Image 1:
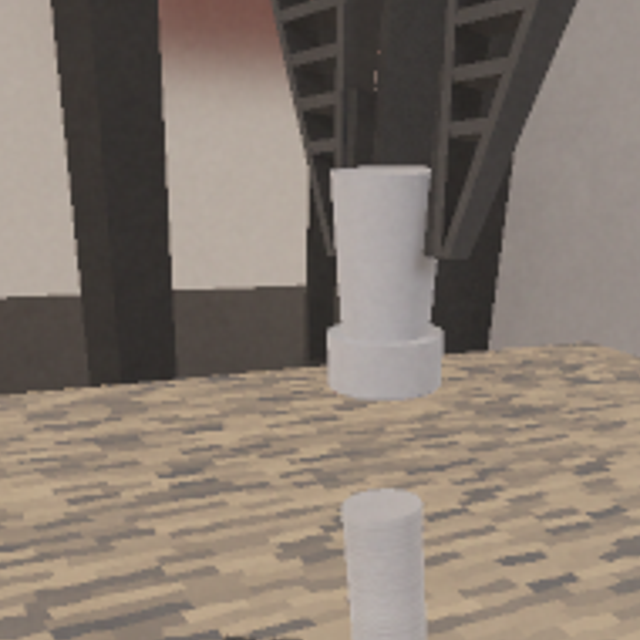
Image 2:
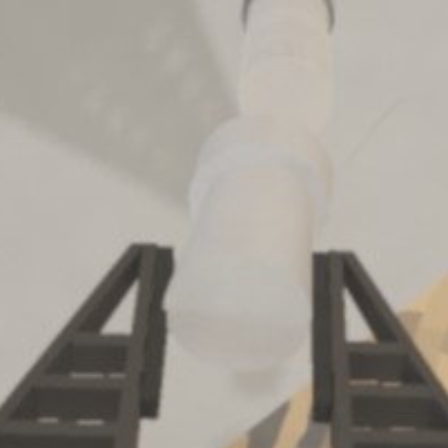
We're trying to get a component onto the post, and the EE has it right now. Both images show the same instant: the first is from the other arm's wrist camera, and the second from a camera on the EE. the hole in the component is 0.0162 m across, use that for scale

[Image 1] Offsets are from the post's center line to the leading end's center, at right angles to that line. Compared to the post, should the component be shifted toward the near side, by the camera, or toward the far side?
Toward the far side, 2.0 mm.
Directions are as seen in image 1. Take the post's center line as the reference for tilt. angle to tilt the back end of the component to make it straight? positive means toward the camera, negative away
-2°
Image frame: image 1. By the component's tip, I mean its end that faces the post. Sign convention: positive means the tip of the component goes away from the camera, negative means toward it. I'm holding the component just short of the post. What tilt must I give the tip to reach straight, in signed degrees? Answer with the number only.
-2
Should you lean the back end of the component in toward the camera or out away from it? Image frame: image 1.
away
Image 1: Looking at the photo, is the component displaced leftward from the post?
No
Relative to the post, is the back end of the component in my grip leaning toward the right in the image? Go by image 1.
Yes
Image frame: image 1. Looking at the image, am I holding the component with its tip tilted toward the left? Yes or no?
Yes
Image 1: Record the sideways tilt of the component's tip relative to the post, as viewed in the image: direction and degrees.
Left, 4°
